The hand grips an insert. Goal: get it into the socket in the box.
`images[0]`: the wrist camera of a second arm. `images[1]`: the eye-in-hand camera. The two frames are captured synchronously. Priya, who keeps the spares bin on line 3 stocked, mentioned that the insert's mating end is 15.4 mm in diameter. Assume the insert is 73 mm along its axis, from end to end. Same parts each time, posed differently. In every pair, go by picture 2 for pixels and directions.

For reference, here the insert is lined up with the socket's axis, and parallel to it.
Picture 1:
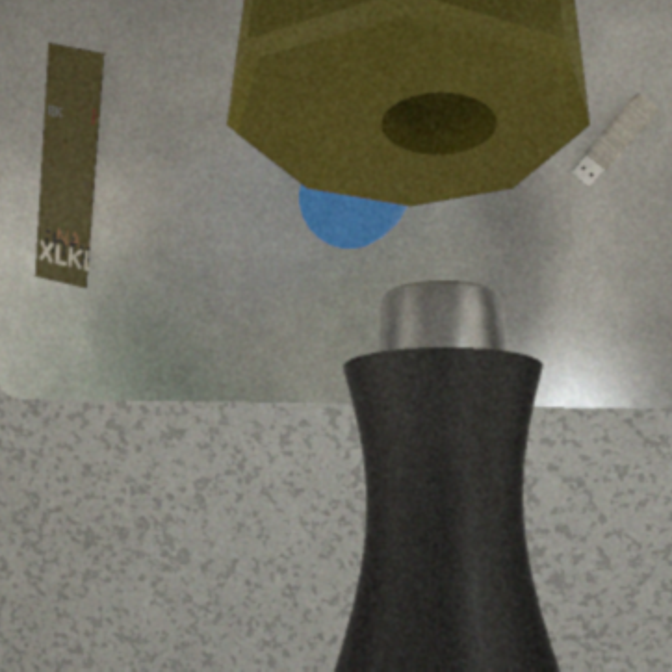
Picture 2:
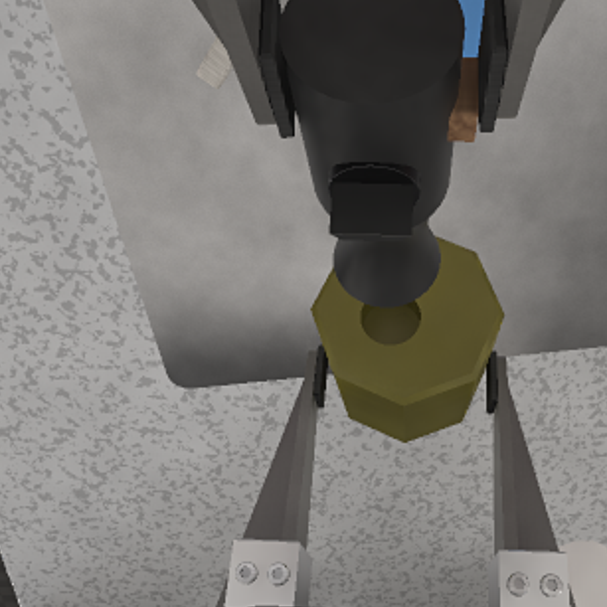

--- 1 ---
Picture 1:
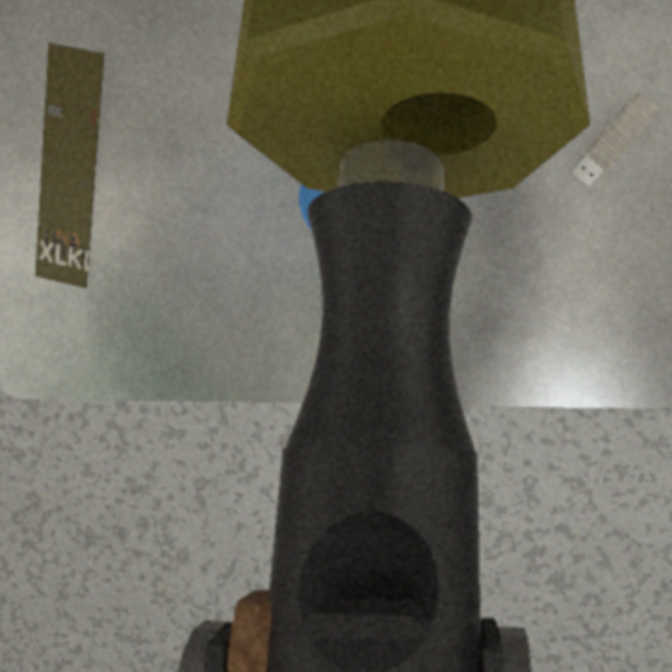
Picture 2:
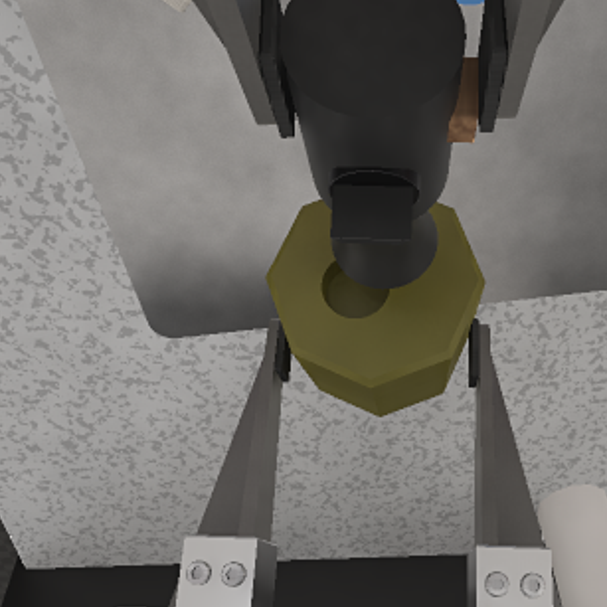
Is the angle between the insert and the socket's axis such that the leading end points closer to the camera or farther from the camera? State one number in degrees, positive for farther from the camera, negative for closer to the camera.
0

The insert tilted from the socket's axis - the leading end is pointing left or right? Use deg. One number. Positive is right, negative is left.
-1

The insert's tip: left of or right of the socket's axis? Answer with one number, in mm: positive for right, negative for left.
+8.2

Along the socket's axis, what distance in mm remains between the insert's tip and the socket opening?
2.2 mm
